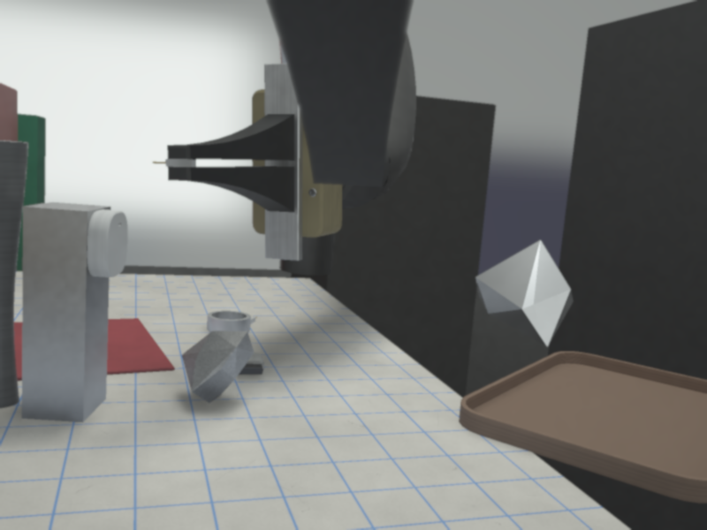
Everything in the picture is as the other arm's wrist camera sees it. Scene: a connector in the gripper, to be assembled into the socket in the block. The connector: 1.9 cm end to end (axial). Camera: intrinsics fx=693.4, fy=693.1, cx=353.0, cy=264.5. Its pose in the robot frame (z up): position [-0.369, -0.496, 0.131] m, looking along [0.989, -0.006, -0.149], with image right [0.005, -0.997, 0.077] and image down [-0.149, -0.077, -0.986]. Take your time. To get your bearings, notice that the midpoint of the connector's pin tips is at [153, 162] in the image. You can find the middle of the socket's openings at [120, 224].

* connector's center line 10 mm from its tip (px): [174, 162]
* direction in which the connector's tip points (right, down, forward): [-1.00, -0.02, 0.04]
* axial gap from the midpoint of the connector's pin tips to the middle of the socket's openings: 15 mm
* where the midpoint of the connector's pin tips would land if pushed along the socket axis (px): [120, 159]
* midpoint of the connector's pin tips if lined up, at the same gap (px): [152, 226]
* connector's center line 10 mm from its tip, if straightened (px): [175, 164]

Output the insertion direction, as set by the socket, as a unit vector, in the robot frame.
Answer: [-0.03, 1.00, 0.00]

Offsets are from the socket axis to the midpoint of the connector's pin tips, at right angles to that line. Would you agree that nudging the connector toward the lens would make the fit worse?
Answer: Yes

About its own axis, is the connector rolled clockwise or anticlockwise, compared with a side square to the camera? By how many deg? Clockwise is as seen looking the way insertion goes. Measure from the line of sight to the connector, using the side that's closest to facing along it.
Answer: Hard to tell from this view: probably between 27° clockwise and 34° anticlockwise. I'd look again from closer, or from another side.

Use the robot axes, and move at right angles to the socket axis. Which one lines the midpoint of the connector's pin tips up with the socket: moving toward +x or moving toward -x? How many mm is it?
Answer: 2 mm +x

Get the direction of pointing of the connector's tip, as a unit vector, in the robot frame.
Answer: [0.04, 1.00, -0.06]

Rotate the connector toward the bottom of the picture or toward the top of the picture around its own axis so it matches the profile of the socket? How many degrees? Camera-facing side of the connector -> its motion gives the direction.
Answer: Can't tell exactly from this view: probably between 19° up and 42° down. A closer look or another angle would help.

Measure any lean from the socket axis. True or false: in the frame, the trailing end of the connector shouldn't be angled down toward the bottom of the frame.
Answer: False

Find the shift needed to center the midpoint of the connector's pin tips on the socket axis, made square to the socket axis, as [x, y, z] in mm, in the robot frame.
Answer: [2.0, 0.1, -30.4]
